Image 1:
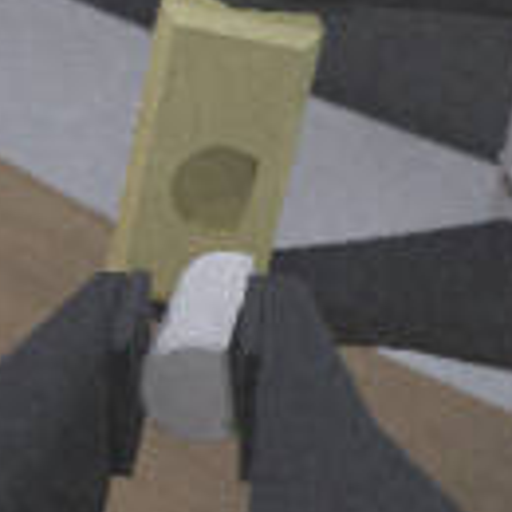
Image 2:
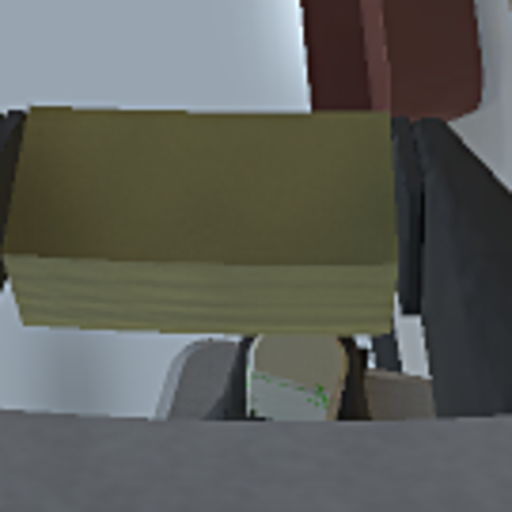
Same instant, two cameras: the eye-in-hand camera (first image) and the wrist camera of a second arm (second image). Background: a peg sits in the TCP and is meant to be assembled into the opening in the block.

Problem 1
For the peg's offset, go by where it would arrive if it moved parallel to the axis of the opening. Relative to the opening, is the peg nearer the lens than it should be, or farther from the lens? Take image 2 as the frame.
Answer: Nearer
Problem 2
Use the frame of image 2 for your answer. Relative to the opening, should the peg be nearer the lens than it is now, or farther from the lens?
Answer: Farther
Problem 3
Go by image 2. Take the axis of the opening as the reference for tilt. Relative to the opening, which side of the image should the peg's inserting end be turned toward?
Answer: Left
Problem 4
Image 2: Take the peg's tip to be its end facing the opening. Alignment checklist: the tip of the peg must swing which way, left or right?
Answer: left
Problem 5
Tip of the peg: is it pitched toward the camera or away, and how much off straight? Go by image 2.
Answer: Toward, 8°
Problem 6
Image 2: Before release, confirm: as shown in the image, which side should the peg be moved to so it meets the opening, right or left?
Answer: Left
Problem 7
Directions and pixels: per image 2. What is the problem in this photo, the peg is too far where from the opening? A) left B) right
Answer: B
